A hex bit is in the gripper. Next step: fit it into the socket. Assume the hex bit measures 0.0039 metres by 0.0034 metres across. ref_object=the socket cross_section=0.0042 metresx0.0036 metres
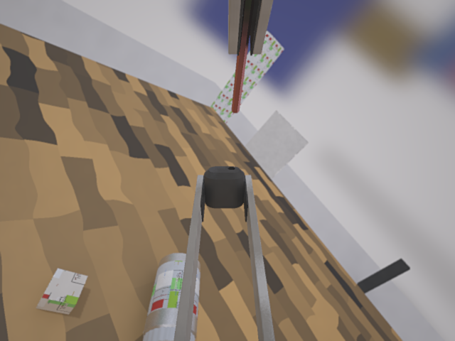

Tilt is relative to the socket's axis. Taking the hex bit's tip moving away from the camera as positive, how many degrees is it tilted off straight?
25.7°
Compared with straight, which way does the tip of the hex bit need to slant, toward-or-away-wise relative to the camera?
Toward the camera
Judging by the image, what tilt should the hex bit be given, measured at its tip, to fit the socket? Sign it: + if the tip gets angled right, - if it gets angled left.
4.6°
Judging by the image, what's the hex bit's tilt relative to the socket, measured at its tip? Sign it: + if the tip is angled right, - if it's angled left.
-4.6°
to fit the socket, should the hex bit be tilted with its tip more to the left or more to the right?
right
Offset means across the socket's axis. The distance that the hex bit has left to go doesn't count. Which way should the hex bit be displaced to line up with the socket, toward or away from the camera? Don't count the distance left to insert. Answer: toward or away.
toward
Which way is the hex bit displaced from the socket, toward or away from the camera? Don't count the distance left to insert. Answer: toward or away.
away
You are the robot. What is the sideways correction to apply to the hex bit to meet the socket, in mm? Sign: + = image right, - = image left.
-1.3 mm
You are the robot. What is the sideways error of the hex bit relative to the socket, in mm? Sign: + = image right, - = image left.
+1.3 mm
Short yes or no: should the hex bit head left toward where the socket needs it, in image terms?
Yes
